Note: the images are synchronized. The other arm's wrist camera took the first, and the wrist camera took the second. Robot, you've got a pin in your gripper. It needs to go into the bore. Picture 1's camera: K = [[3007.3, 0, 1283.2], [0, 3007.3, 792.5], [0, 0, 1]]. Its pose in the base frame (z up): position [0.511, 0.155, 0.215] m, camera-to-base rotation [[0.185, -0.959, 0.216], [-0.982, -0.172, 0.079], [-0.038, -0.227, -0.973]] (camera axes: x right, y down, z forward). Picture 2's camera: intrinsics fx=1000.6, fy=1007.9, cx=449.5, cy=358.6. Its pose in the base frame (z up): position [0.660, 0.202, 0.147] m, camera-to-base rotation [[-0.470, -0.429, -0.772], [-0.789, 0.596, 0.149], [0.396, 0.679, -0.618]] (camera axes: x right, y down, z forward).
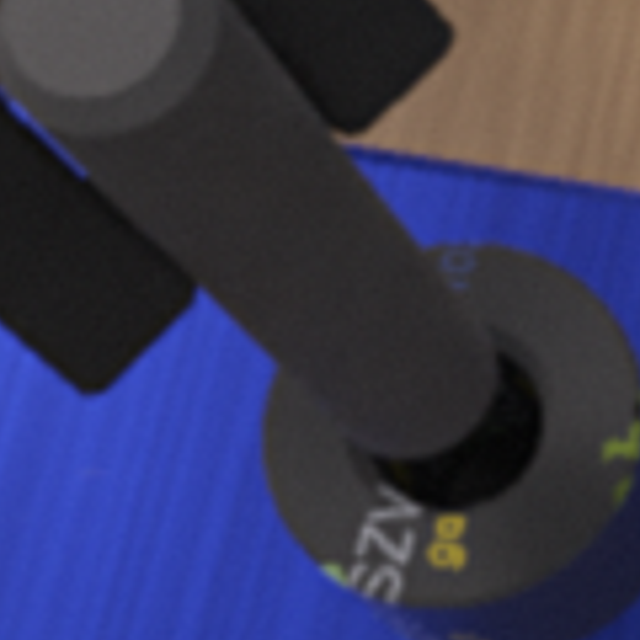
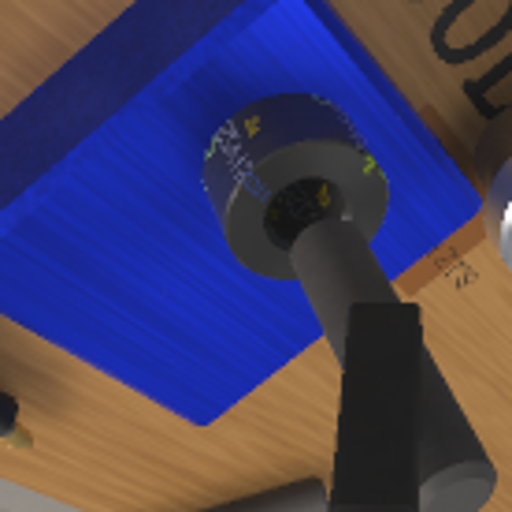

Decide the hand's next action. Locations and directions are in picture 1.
It's lined up and straight, so slide it straight in.
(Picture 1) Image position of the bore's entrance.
[450, 420]
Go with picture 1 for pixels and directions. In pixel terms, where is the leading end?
[417, 382]
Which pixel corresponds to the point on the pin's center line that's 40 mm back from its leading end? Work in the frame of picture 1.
[156, 88]
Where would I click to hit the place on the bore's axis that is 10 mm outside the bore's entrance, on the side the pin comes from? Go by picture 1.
[400, 363]
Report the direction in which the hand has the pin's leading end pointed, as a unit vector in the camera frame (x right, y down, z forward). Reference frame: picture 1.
[0.04, 0.23, 0.97]
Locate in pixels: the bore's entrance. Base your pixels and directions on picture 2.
[309, 215]
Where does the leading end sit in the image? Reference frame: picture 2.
[324, 243]
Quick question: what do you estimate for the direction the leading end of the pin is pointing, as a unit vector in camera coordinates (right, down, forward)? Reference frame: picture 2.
[-0.40, -0.68, 0.62]
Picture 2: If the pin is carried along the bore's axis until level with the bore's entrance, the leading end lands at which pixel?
[309, 215]
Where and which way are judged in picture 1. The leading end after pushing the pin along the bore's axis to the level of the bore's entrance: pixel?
[450, 420]
